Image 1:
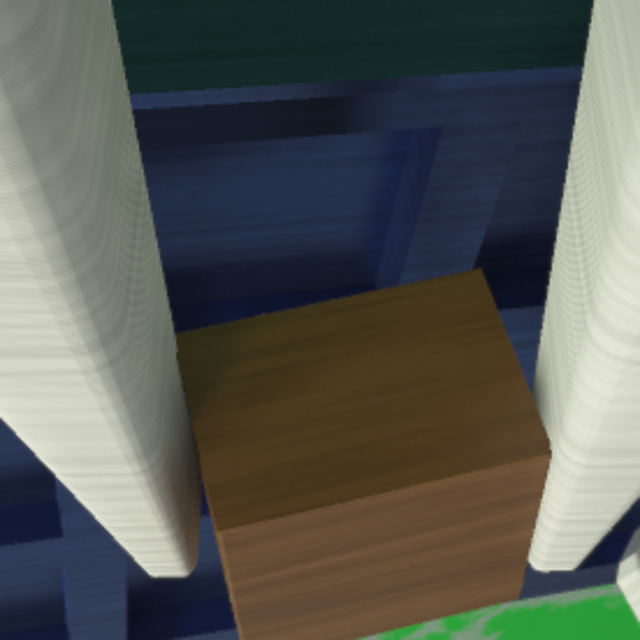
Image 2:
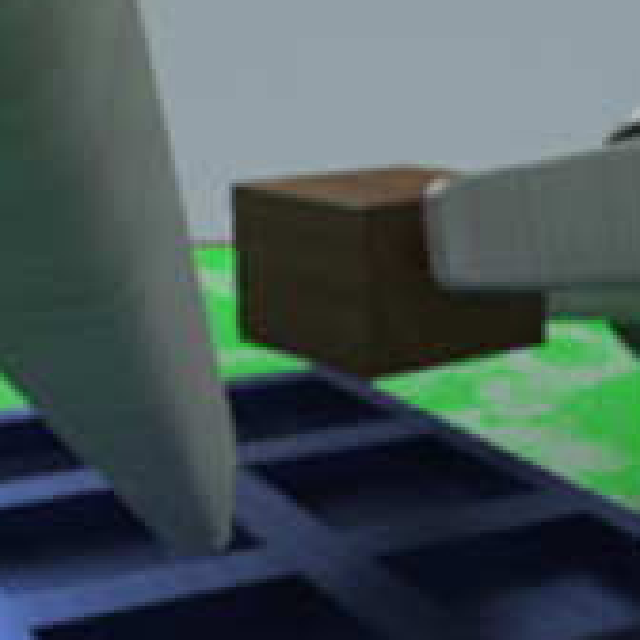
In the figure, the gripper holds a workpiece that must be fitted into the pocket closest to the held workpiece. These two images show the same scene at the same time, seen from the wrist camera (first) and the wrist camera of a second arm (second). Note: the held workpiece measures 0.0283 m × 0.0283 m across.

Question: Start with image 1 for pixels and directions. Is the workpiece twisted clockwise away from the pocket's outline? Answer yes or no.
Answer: No

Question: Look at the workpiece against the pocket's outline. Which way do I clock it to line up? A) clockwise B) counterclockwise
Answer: A

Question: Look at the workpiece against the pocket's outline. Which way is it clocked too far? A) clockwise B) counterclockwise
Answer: B

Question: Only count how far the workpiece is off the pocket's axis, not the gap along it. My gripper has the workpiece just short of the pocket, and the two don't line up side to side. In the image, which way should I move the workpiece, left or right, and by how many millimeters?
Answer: Left, 1 mm
